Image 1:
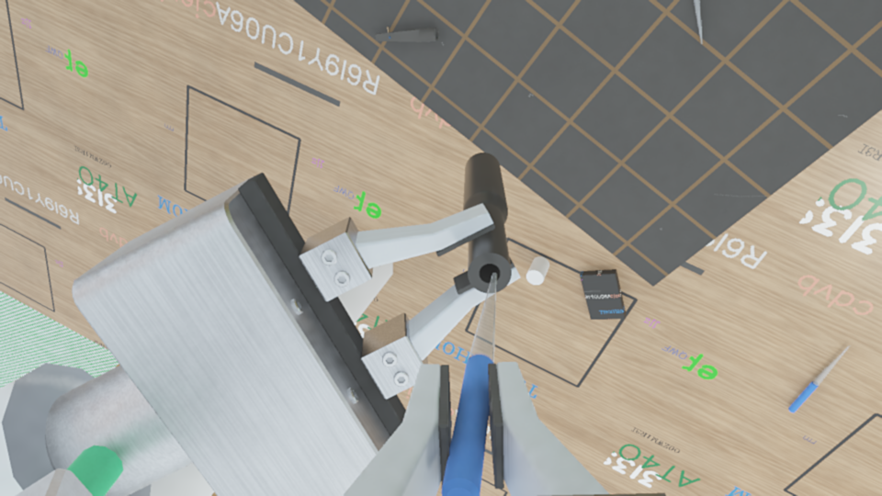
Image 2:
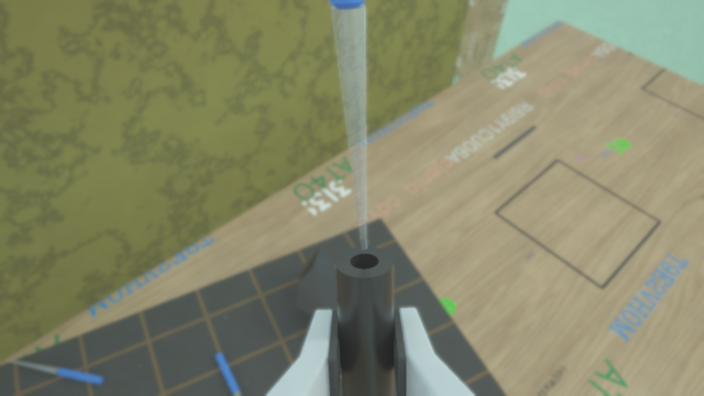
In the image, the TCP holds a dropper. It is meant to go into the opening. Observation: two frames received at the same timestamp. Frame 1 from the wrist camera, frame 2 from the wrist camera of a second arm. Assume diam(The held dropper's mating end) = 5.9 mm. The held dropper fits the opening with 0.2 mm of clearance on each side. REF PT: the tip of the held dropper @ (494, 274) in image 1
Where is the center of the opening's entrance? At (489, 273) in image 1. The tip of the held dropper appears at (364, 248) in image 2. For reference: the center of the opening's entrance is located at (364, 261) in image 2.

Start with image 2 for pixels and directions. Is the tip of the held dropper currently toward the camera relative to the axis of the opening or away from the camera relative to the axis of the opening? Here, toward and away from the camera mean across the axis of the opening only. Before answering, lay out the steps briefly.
Image 2: tip at (364, 248), opening at (364, 261)
Image 1: tip at (494, 274), opening at (489, 273)
Let g be the gap along the axis, d the offset away from image 2's camera, and s the offset to the right in image 2
s ≈ 0.0 mm
In image 2 it looks 2.8 mm out along the axis: 0.85 g + 0.53 d = 2.8
In image 1 it looks 1.4 mm across the axis (right is positive): 0.93 d + 0.37 s = 1.4
Solving: g = 2.4 mm, d = 1.5 mm
So: Away
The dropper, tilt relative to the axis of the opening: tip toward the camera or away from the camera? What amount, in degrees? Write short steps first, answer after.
Tip at (364, 248)
50 mm back along its center line: (348, 13)
If it were straight, that would be at (357, 9)
The difference has a component of 2.5 px toward the camera
At about 0.58 px/mm, that's 2.5 / 0.58 = 4.3 mm
Its rear end leans asin(4.3 / 50) = 5° that way, so its tip points away from the camera
So: Away, 5°
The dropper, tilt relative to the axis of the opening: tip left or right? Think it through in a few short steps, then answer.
Tip at (364, 248)
50 mm back along its center line: (348, 13)
If it were straight, that would be at (357, 9)
The difference has a component of 9.0 px left
At about 5.66 px/mm, that's 9.0 / 5.66 = 1.6 mm
Its rear end leans asin(1.6 / 50) = 2° that way, so its tip points right
So: Right
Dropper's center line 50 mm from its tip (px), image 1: (481, 361)
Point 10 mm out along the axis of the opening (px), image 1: (490, 286)
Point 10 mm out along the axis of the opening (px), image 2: (363, 221)
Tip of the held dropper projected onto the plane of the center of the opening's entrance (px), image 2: (364, 257)
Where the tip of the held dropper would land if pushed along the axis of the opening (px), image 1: (494, 271)
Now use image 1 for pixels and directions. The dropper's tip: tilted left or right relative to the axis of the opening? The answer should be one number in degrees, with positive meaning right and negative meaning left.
5
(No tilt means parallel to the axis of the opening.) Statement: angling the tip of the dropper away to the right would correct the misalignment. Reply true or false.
false
